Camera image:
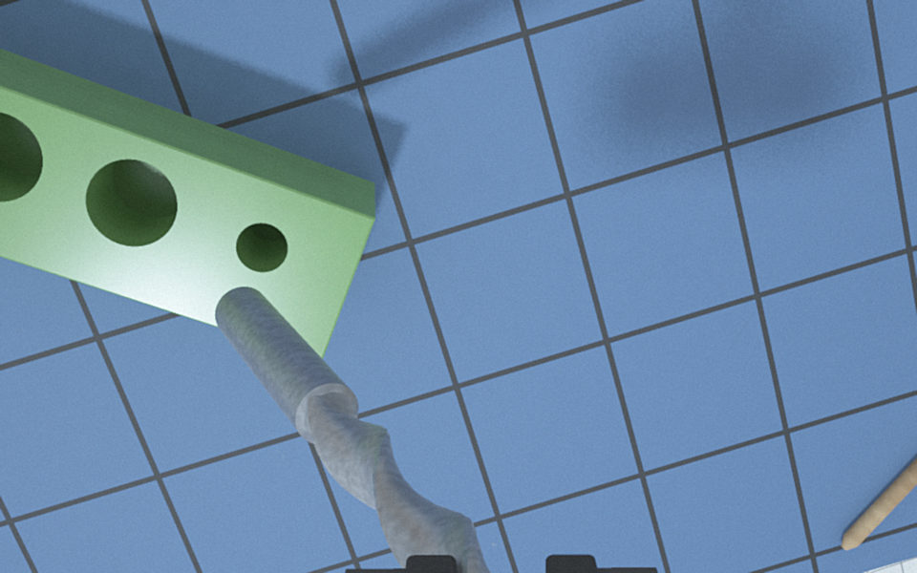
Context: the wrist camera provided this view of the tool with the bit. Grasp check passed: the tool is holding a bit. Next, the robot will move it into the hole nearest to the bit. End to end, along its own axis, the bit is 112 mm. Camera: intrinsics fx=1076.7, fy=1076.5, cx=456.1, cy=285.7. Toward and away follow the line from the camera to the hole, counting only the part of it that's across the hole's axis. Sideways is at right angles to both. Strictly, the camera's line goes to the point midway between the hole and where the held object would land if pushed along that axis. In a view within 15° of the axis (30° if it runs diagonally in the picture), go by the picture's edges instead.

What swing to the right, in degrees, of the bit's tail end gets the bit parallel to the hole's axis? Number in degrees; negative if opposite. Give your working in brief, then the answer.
Leading end at (240, 310)
50 mm back along its center line: (329, 416)
If it were straight, that would be at (203, 416)
The difference has a component of 119.8 px to the right
At about 6.38 px/mm, that's 119.8 / 6.38 = 18.8 mm
Its tail end leans asin(18.8 / 50) = 22° that way, so its leading end points to the left
Answer: -22
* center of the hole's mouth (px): (261, 247)
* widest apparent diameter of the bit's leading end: 44 px
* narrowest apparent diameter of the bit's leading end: 39 px
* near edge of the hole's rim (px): (270, 224)
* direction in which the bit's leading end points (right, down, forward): [-0.45, -0.32, 0.83]
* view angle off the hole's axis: 17 deg
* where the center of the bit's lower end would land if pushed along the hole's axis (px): (261, 247)
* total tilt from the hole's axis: 23 deg
